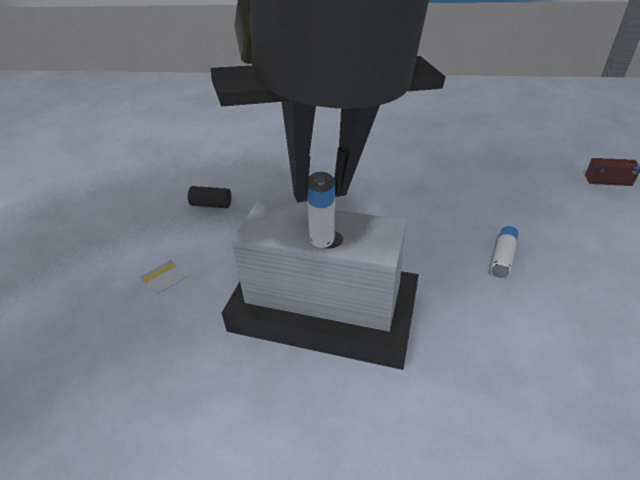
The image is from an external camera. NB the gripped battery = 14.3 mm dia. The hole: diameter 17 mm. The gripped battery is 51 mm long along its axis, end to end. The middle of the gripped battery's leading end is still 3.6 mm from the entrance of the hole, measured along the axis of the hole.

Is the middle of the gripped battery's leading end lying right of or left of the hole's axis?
left
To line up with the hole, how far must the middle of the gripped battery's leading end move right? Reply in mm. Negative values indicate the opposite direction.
4.1
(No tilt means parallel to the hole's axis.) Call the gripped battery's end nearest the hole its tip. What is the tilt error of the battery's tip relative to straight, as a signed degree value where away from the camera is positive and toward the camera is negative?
+16°
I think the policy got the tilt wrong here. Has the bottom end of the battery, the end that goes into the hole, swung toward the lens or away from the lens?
away
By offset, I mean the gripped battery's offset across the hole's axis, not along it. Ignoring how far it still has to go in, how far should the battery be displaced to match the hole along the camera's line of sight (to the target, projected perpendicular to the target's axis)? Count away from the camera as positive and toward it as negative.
+2.7 mm
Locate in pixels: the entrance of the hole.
x=329, y=239
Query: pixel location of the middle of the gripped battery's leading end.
x=322, y=237
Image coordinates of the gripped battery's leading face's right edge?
x=334, y=237
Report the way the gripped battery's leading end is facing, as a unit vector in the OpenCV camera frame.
[0.02, 0.55, 0.84]
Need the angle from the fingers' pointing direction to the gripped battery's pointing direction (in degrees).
15°
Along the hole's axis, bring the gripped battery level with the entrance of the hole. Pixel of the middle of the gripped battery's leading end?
x=322, y=242
